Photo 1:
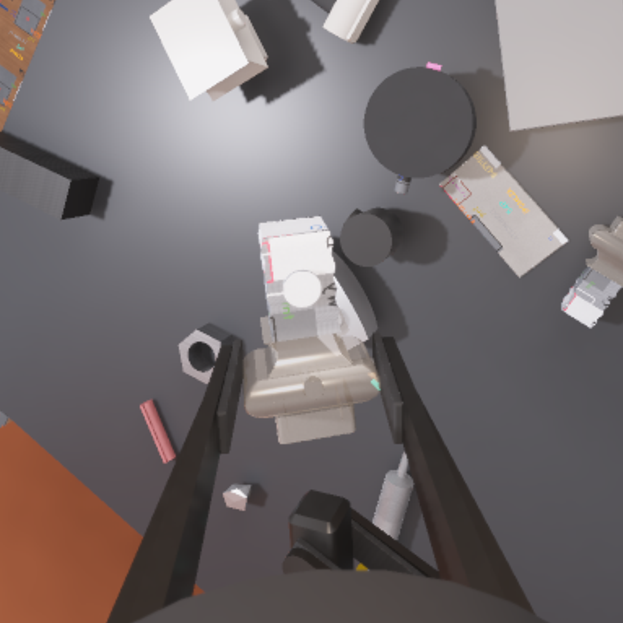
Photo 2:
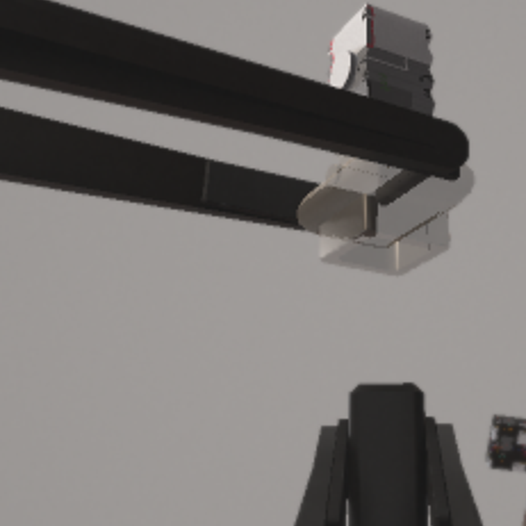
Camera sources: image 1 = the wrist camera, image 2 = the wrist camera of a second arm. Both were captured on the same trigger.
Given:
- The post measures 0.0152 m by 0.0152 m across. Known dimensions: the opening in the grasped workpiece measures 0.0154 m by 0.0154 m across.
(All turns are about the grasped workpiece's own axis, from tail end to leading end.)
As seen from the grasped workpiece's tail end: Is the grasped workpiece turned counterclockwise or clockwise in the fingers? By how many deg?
5.7° counterclockwise
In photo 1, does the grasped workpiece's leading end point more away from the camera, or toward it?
Away
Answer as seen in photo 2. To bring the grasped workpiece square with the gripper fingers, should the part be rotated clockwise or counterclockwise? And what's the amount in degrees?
5.7° counterclockwise
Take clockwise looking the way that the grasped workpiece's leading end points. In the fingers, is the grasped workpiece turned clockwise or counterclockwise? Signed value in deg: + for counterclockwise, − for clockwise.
5.7
